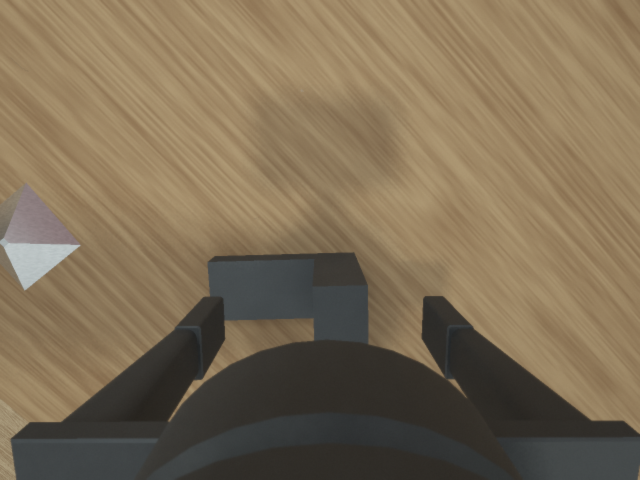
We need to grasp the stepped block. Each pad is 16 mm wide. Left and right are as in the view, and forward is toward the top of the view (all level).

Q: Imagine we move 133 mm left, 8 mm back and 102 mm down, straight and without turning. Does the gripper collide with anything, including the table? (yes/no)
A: yes
